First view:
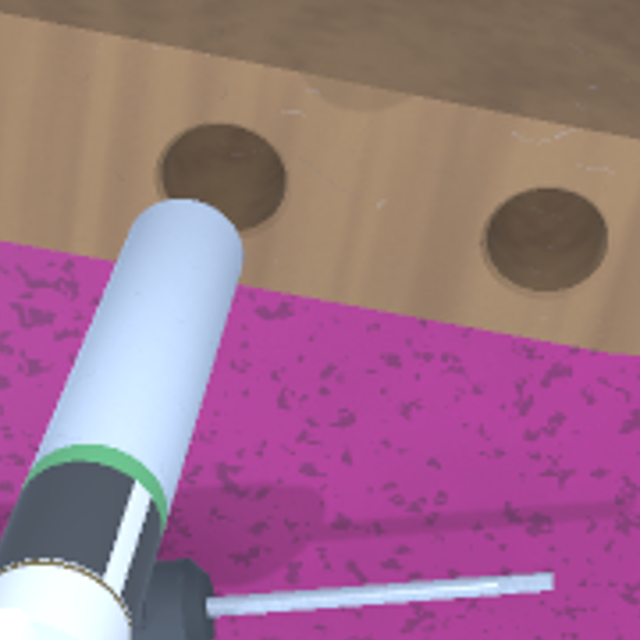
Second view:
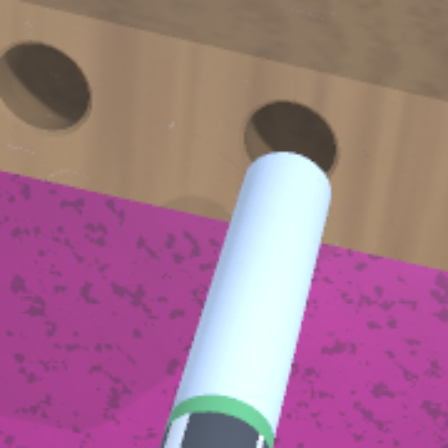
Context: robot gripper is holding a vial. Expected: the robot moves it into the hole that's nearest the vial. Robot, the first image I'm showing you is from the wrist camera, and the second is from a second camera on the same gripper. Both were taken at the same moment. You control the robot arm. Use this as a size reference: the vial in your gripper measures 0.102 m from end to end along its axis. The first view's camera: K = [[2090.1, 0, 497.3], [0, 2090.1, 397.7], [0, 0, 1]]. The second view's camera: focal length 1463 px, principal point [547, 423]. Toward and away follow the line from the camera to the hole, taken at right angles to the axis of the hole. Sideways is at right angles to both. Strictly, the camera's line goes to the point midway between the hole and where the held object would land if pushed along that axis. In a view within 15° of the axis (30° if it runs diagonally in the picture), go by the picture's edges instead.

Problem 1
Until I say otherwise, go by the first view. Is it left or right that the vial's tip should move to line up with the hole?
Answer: right

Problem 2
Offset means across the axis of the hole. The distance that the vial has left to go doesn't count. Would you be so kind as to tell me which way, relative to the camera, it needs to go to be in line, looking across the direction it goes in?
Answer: Toward the camera

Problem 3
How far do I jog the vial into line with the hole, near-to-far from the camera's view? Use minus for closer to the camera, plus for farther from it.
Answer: -1 mm

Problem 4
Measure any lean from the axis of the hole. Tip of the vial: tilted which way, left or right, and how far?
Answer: 3° to the right

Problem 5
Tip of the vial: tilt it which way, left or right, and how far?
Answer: 3° to the left

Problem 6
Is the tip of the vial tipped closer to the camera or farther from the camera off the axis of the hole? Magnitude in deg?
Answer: farther, 6°
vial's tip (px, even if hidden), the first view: [186, 248]
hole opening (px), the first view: [223, 182]
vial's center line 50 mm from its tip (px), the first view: [96, 503]
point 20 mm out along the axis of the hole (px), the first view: [203, 281]
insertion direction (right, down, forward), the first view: [0.00, -0.60, 0.80]
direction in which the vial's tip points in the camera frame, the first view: [0.03, -0.50, 0.87]
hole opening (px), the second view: [288, 146]
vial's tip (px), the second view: [288, 184]
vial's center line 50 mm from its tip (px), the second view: [221, 430]
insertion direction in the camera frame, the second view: [0.06, -0.61, 0.79]
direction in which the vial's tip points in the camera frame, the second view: [0.03, -0.70, 0.71]
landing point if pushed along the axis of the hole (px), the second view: [306, 144]
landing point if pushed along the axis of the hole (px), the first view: [200, 186]

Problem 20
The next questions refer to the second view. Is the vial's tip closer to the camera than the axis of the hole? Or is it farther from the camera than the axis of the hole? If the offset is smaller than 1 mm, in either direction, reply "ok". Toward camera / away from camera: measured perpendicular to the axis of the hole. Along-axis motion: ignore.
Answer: closer

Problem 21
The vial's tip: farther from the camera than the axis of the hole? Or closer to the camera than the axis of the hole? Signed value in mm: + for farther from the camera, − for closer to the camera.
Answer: -2
